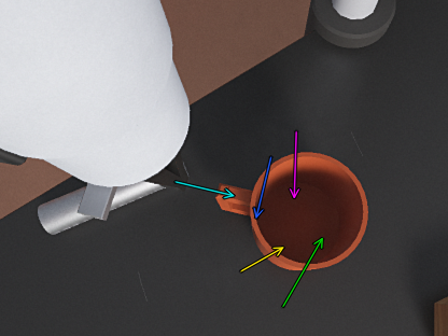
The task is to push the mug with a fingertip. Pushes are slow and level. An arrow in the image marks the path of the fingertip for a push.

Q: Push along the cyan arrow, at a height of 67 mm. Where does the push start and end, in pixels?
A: From (175, 181) to (233, 195)

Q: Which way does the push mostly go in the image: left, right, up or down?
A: right

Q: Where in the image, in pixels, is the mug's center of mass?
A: (294, 216)

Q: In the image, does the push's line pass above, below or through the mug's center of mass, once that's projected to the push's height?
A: Through it

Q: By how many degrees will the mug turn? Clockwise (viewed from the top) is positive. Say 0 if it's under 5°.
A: 0
